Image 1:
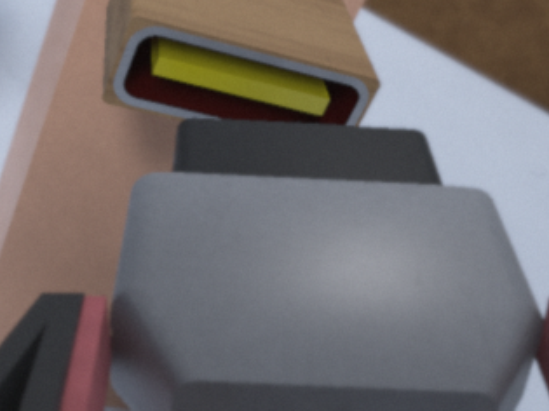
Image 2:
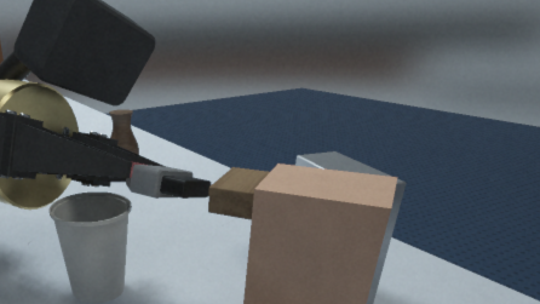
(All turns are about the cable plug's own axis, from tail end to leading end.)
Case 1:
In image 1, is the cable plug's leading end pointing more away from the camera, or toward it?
Away

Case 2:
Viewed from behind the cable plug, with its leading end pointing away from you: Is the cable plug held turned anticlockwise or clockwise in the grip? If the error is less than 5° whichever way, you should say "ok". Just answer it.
ok

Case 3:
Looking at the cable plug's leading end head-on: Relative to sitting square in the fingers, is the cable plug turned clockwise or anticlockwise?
Anticlockwise
